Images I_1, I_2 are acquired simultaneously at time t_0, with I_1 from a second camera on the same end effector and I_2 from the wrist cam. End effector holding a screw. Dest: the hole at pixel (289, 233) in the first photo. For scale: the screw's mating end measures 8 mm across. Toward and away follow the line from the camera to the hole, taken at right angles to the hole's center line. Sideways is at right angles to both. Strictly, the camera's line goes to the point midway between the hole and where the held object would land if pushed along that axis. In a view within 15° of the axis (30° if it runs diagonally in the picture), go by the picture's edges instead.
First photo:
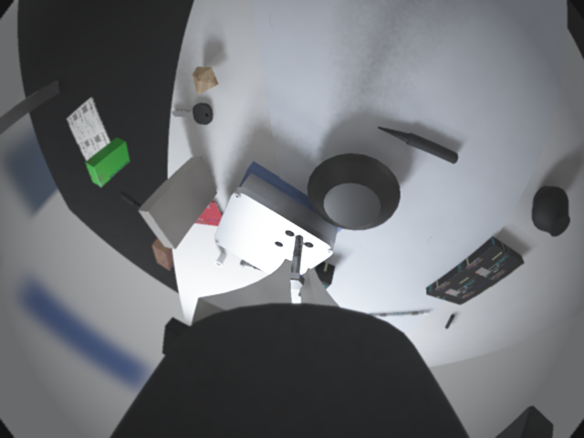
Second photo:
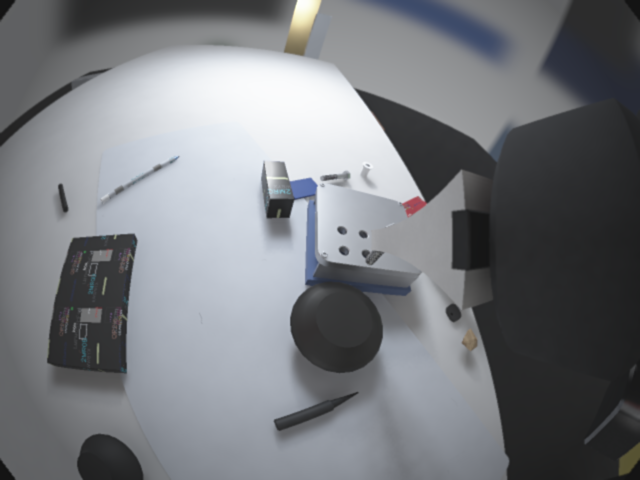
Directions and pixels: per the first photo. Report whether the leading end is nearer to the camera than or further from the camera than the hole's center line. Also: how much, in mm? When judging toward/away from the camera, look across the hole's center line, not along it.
Nearer, 13.2 mm

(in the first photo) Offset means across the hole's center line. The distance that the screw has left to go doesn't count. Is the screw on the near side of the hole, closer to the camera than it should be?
Yes

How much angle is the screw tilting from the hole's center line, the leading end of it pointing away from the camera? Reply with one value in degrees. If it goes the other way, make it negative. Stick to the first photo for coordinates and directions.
10

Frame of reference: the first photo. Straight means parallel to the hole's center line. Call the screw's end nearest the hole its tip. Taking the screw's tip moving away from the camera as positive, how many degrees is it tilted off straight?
10°

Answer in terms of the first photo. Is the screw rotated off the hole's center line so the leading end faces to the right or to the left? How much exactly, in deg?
Left, 8 deg
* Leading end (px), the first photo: (299, 237)
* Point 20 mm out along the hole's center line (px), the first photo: (282, 250)
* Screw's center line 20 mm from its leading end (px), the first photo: (297, 255)
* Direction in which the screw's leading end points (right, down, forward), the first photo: [0.11, -0.62, 0.78]
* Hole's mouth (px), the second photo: (367, 254)
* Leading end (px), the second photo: (369, 261)
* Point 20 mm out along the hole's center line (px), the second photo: (377, 240)
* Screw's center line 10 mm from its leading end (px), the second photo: (374, 256)
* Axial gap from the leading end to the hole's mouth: 10.6 mm
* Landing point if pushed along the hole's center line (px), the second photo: (364, 268)
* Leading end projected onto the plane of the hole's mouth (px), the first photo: (302, 228)
